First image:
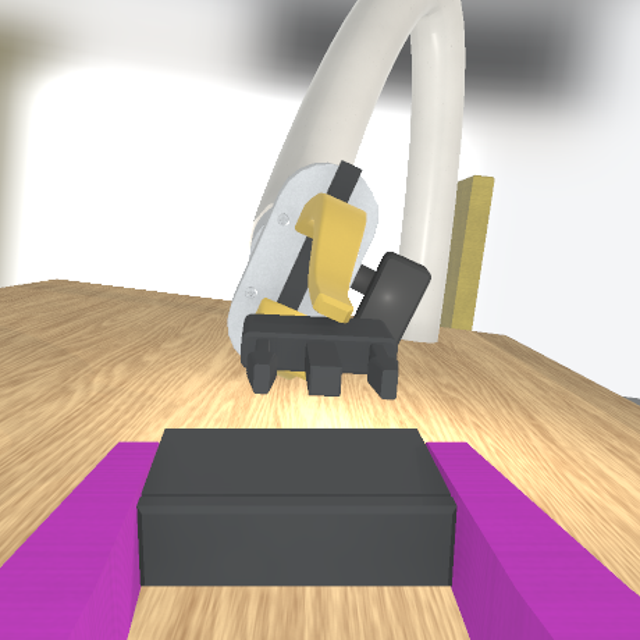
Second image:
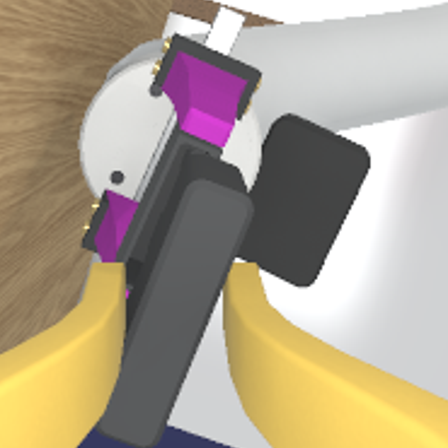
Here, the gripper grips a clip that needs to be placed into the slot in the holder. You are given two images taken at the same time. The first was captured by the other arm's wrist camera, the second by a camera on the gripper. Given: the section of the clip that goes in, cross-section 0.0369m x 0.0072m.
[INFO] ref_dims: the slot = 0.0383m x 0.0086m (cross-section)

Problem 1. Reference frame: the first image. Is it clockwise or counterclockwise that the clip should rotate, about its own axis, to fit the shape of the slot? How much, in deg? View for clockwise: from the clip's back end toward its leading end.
3 deg clockwise

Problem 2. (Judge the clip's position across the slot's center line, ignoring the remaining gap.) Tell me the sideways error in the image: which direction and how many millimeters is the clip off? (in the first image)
Right, 8.9 mm

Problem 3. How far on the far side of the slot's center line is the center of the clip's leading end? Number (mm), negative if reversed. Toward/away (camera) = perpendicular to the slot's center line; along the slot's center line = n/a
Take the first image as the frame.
+3.6

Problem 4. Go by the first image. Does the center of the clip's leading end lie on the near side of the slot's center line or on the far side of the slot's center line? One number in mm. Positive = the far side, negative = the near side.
+3.6

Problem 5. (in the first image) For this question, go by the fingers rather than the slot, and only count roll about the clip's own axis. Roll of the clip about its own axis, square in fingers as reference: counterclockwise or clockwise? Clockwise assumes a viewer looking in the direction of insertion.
clockwise

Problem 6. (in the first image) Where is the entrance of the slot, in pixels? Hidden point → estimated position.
(290, 461)

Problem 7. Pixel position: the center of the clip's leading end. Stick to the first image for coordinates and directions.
(325, 382)

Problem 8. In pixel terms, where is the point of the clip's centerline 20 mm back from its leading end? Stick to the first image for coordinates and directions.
(319, 356)

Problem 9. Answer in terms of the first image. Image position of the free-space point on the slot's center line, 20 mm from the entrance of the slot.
(287, 416)

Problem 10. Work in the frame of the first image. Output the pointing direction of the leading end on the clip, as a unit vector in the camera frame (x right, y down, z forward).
[0.00, 0.22, -0.97]

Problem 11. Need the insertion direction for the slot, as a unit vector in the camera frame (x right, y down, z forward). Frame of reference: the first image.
[0.00, 0.22, -0.97]

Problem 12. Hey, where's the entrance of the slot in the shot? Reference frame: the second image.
(166, 218)

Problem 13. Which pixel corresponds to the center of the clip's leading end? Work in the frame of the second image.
(172, 234)

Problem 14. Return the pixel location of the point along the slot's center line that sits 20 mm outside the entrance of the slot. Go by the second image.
(165, 241)

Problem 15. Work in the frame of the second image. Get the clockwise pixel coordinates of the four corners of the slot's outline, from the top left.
(181, 141), (214, 155), (150, 293), (118, 280)

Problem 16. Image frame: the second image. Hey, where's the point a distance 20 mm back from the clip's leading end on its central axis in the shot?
(172, 267)

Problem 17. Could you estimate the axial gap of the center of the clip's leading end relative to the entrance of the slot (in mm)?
46.6

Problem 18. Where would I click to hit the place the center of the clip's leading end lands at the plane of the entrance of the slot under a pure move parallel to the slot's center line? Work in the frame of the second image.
(173, 180)

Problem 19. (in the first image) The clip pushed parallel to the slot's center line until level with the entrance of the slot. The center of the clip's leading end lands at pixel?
(346, 473)
